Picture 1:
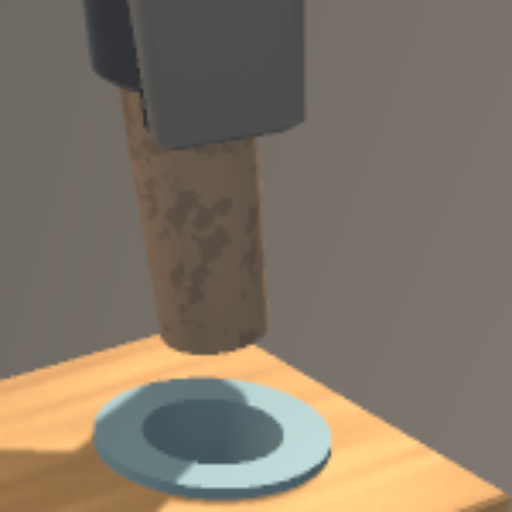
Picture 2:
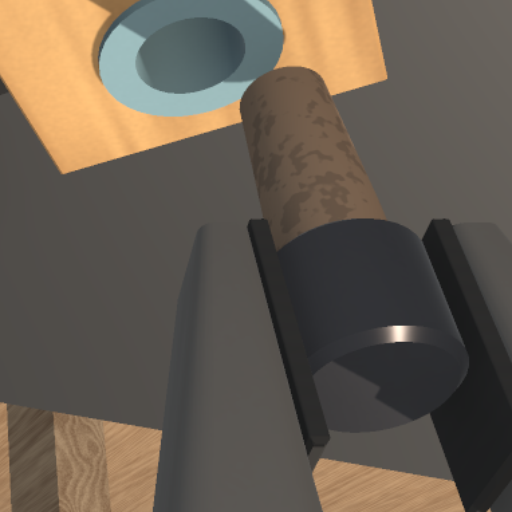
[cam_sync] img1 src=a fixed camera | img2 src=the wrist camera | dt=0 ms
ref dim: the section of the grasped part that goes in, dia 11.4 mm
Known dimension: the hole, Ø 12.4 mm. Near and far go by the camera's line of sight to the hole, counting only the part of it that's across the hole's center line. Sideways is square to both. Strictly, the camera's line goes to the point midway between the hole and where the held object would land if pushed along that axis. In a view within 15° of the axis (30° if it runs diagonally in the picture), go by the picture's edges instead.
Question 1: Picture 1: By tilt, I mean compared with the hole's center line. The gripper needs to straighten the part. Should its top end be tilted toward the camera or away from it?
away
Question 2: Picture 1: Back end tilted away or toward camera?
toward
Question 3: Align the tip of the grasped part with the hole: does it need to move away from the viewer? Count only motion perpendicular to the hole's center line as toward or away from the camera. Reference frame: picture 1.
no
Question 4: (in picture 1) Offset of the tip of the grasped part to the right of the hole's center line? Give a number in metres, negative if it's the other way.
-0.0004
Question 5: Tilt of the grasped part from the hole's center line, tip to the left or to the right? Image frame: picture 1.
right
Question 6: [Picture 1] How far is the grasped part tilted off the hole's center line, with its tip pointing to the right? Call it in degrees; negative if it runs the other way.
9
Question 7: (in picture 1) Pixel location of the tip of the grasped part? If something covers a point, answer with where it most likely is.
(214, 329)
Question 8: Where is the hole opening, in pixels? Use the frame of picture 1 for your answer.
(213, 431)
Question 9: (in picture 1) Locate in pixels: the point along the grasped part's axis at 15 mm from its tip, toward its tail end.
(197, 178)
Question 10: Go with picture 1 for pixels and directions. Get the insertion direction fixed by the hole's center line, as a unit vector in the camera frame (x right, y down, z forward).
[-0.08, 0.91, 0.40]
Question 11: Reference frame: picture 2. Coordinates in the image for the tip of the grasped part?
(282, 100)
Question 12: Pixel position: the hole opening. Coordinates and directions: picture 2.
(190, 57)
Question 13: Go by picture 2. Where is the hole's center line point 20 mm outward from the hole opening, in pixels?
(212, 196)
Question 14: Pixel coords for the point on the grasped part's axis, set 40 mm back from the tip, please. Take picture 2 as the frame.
(375, 380)
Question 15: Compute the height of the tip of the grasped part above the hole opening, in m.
0.0047 m
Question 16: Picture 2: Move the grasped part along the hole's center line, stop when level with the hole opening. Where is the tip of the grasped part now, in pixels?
(276, 69)
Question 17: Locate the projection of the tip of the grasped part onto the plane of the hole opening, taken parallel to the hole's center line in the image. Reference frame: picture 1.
(211, 376)
